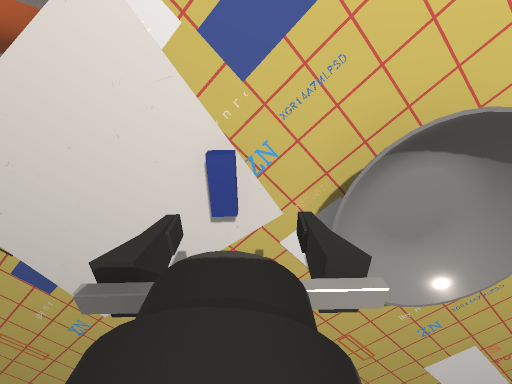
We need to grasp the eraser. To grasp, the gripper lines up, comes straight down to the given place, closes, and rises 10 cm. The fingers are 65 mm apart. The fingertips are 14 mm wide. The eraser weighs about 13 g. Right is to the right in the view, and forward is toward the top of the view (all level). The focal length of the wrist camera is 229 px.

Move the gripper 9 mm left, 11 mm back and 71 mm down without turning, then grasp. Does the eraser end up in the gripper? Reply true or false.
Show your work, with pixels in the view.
Open fingertips: (196, 189) and (271, 187)
Their height above the table: 7 mm
Way in: clear.
The fingers overlap it by 6 mm from their tips.
Width at the pads: 23 mm
Once gripped, the pads press on it head-on.
Weight: about 13 g
Center of mass: (223, 184), 4 mm horizontally from the middle of where it's gripped
The pads can hold that.
Answer: true
